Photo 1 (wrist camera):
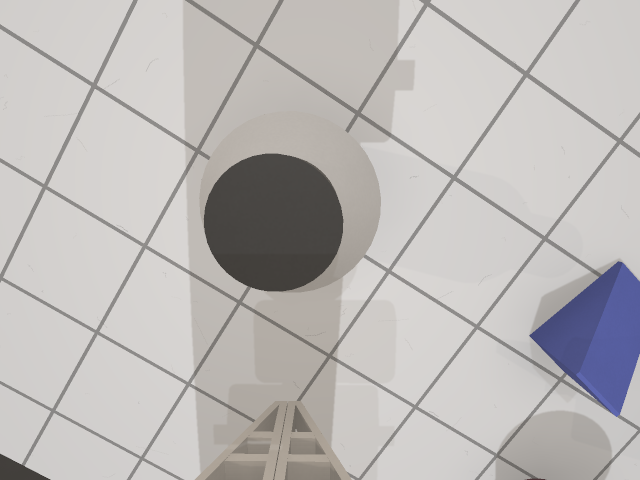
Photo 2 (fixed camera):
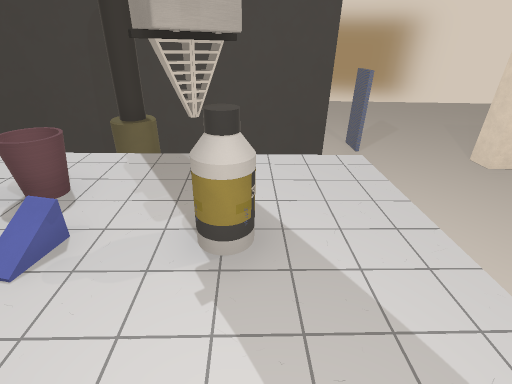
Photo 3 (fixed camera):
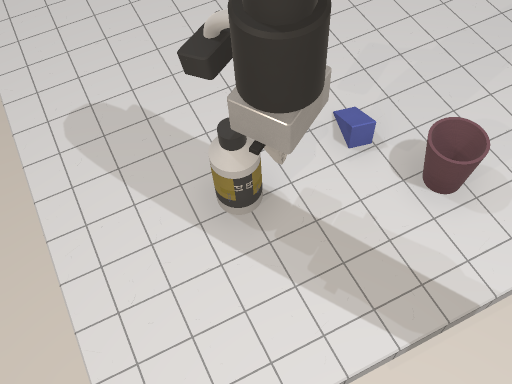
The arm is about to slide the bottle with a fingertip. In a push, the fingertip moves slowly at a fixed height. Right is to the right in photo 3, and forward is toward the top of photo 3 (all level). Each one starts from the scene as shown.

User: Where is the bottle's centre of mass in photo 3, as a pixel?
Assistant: [236, 169]

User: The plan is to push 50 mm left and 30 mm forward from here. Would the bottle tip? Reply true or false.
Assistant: true

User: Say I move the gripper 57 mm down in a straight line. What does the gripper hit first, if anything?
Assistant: Nothing

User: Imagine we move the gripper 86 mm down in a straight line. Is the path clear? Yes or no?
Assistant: No

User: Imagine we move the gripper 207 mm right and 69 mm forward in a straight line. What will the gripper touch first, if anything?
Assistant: Nothing
